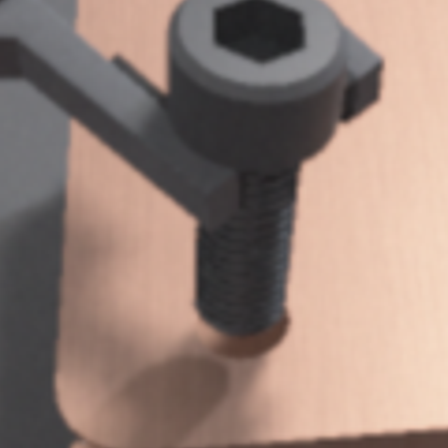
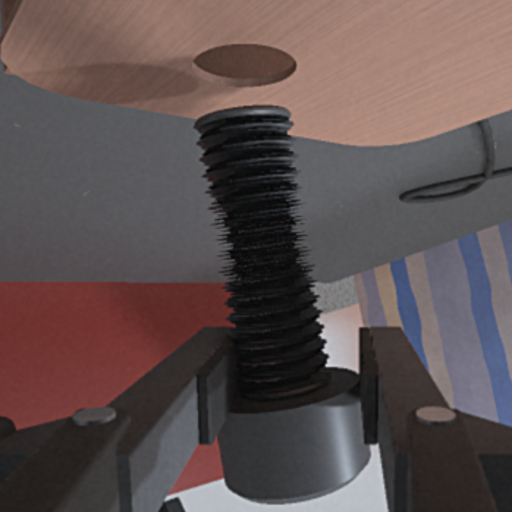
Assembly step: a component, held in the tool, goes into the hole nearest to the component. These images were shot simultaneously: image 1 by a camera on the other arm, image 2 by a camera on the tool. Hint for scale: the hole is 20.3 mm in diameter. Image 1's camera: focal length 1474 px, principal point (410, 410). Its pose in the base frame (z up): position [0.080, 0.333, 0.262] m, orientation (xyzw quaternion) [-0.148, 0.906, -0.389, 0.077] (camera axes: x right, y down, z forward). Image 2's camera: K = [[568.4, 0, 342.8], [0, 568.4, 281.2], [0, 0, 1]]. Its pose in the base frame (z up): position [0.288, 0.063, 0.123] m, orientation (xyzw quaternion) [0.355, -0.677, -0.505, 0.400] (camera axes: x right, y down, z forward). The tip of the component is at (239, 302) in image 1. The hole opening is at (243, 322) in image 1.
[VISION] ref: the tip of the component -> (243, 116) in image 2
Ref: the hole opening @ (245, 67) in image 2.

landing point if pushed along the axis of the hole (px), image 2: (240, 71)
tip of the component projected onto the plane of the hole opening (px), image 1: (244, 330)
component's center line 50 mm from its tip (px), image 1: (252, 131)
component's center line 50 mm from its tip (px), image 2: (281, 361)
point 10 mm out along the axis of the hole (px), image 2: (248, 117)
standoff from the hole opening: 0.92 cm

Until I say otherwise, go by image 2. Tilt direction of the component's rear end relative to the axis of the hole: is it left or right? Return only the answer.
right

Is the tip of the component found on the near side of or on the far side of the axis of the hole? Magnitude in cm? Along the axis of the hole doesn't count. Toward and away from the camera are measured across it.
far side, 0.18 cm

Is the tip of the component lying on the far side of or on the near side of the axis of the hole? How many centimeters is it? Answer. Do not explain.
far side, 0.18 cm
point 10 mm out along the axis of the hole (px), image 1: (238, 292)

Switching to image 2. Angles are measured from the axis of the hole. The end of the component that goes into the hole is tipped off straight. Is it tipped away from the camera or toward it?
toward

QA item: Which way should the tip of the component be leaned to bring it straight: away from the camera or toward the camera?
The tip should be leaned 7° away from the camera.
